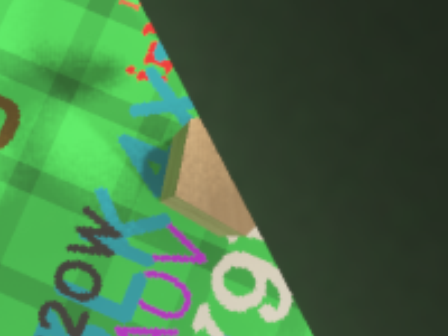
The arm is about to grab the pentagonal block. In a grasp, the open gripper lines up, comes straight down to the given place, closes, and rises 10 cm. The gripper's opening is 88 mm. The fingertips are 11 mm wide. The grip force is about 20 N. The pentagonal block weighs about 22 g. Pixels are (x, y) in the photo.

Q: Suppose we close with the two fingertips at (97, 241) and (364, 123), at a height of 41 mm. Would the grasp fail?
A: Yes.
